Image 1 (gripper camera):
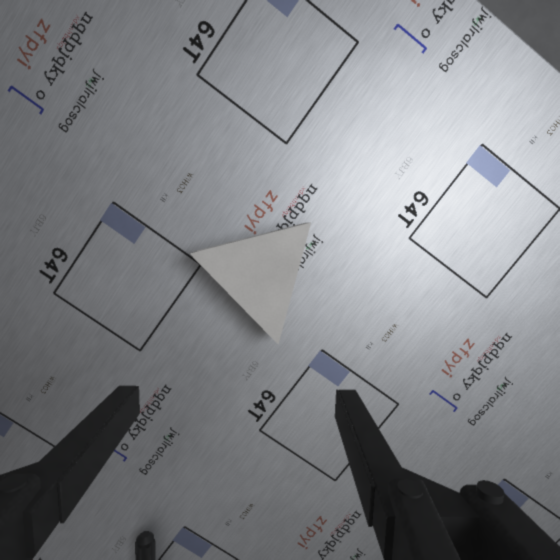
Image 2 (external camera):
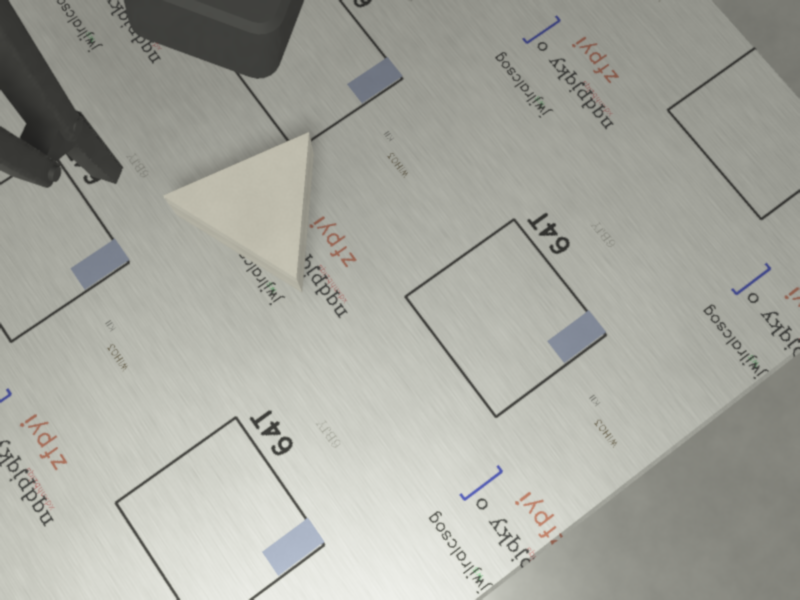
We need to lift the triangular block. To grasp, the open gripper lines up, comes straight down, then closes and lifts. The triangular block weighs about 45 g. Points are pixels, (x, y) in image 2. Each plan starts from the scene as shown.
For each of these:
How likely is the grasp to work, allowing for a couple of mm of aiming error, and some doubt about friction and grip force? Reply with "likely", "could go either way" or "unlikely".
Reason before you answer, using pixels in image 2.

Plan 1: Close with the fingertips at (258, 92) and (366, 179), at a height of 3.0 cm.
Way in: clear.
Between the pads: nothing. They close 0.4 cm short of it.
Answer: unlikely

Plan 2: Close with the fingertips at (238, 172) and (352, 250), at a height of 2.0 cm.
Way in: a finger hits the triangular block at (229, 174).
Answer: unlikely
